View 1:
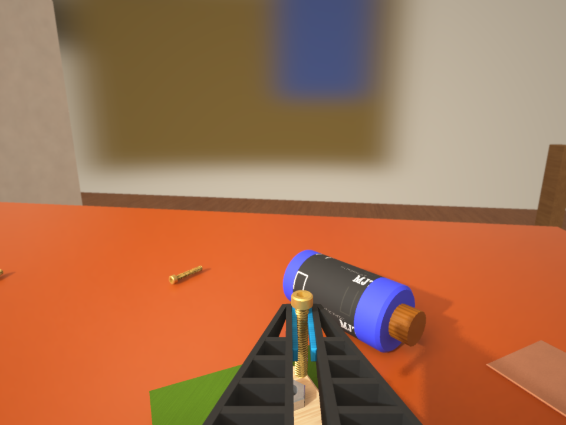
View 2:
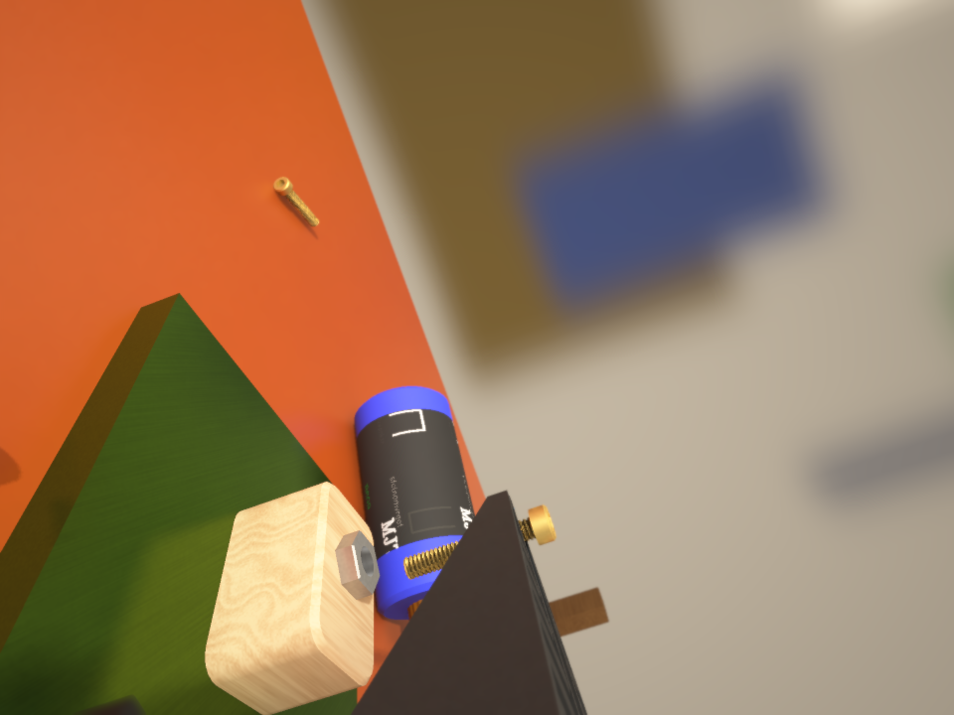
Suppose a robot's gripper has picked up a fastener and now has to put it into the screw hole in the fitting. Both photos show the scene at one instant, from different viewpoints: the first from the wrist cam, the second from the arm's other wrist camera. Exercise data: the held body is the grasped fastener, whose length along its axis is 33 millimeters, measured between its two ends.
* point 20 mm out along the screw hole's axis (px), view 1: x=289, y=344
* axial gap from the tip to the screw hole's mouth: 7.7 mm
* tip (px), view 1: x=301, y=373
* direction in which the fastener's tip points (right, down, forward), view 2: [-0.94, 0.33, 0.08]
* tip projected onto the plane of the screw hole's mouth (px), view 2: x=374, y=579
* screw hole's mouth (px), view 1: x=289, y=389
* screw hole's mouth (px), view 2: x=367, y=561
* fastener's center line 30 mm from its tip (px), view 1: x=302, y=301
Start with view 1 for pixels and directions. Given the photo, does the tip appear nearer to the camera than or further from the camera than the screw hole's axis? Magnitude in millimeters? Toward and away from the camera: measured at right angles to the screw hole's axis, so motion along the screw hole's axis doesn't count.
nearer, 0.5 mm
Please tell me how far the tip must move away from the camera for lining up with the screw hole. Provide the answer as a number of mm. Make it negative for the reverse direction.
0.5
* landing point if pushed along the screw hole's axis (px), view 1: x=300, y=391
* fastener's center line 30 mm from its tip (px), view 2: x=538, y=525
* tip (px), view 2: x=407, y=568
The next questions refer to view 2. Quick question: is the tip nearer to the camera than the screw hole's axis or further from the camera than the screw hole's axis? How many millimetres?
further, 1.7 mm
